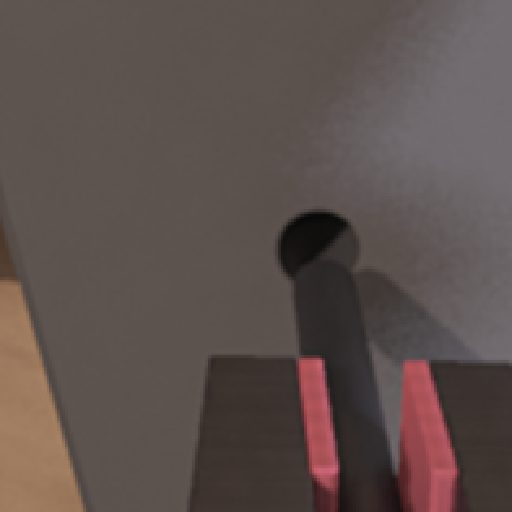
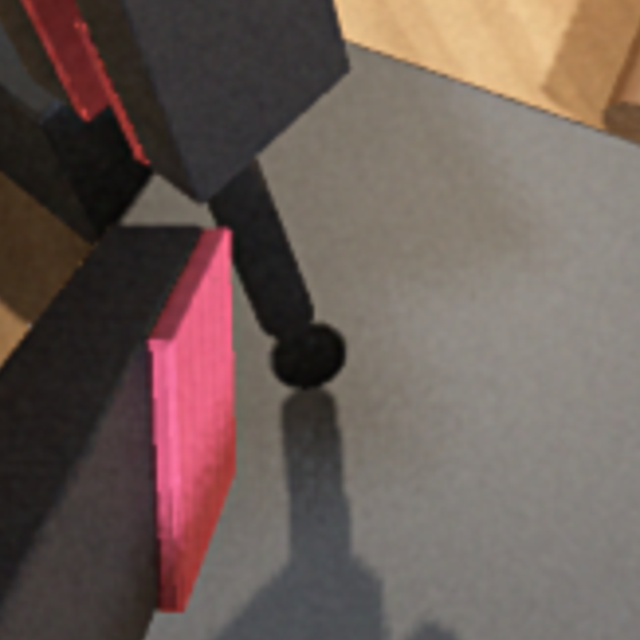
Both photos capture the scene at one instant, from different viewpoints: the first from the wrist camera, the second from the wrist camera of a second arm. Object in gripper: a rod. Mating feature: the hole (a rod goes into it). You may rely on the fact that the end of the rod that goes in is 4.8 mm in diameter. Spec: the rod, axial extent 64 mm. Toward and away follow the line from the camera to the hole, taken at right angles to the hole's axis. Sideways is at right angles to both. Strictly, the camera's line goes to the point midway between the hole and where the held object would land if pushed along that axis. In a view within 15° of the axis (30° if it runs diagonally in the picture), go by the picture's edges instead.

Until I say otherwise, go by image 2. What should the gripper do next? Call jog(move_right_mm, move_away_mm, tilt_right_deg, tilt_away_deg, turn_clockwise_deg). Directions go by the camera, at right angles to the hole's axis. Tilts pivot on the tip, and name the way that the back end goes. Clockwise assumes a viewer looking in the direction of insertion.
jog(0.5, 0.2, 0, 0, 0)
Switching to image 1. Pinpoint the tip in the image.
(324,288)
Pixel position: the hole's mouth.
(318,250)
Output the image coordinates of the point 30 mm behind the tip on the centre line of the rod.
(350,447)
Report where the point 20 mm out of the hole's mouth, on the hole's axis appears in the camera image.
(334,339)
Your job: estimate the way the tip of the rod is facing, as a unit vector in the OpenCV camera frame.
[-0.05, -0.32, 0.95]
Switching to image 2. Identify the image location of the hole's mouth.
(308,355)
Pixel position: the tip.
(286,315)
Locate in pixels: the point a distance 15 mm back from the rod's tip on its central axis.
(248,222)
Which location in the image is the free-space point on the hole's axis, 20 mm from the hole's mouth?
(260,235)
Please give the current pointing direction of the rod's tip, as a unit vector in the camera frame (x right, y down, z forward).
[0.03, 0.55, 0.83]
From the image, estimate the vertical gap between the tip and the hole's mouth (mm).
7.7 mm
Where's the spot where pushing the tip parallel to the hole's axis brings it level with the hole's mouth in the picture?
(304,359)
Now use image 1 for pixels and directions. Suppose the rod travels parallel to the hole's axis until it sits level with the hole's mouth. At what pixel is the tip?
(318,256)
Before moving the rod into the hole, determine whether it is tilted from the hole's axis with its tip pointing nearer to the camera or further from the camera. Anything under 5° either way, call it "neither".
neither
